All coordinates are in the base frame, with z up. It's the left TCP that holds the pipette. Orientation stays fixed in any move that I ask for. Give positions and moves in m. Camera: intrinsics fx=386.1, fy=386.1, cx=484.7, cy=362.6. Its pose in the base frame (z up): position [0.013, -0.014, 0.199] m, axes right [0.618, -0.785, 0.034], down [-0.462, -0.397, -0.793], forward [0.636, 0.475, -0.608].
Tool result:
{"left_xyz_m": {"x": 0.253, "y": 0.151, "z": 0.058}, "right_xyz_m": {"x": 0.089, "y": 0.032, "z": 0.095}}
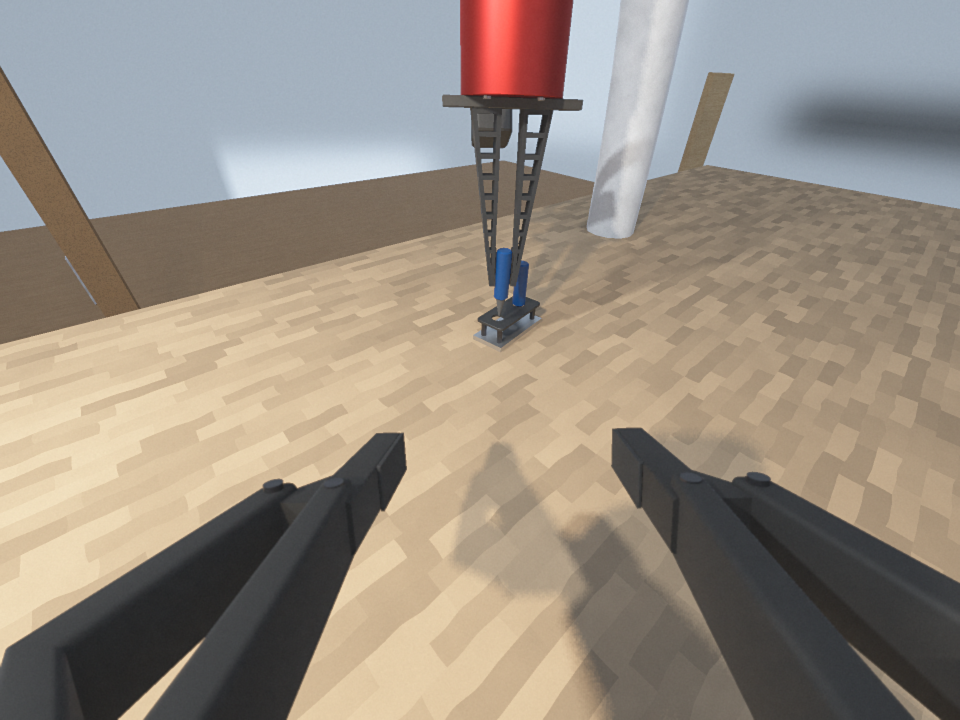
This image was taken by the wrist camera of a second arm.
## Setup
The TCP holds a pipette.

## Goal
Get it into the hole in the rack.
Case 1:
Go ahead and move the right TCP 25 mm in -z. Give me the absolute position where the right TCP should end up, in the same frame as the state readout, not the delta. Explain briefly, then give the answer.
Now at {"x": 0.089, "y": 0.032, "z": 0.095}
Move by {"x": 0.000, "y": 0.000, "z": -0.025}
x: 0.089 + 0.000 = 0.089
y: 0.032 + 0.000 = 0.032
z: 0.095 - 0.025 = 0.070
Final answer: {"x": 0.089, "y": 0.032, "z": 0.070}
